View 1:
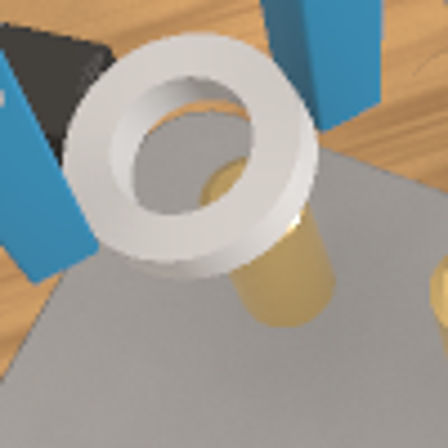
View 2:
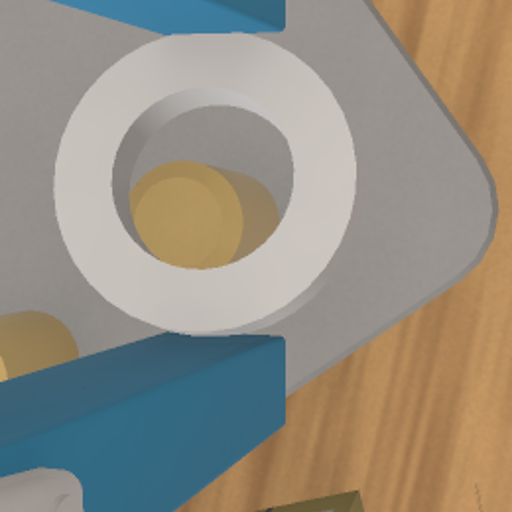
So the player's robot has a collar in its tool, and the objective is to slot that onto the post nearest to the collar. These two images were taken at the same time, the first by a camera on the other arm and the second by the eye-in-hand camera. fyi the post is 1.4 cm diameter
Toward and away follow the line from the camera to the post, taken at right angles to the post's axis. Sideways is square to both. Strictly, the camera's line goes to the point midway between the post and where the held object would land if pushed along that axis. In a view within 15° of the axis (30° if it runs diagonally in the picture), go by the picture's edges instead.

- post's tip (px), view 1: (248, 195)
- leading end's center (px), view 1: (201, 166)
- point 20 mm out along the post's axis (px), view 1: (216, 121)
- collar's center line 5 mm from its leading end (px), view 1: (187, 151)
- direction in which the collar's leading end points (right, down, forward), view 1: [0.14, 0.32, 0.94]
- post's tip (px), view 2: (178, 222)
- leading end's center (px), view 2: (214, 190)
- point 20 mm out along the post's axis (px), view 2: (128, 221)
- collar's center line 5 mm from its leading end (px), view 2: (205, 181)
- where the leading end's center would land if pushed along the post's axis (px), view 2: (222, 191)
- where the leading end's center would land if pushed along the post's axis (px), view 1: (207, 180)
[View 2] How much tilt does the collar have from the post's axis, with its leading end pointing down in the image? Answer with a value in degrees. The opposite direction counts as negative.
10
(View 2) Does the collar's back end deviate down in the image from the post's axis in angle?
no
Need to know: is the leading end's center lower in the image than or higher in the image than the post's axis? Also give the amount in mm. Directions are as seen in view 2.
higher, 3 mm
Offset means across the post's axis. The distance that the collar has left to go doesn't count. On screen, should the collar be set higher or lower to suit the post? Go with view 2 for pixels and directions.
lower
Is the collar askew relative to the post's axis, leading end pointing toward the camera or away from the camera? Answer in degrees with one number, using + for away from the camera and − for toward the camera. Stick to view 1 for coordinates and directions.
1
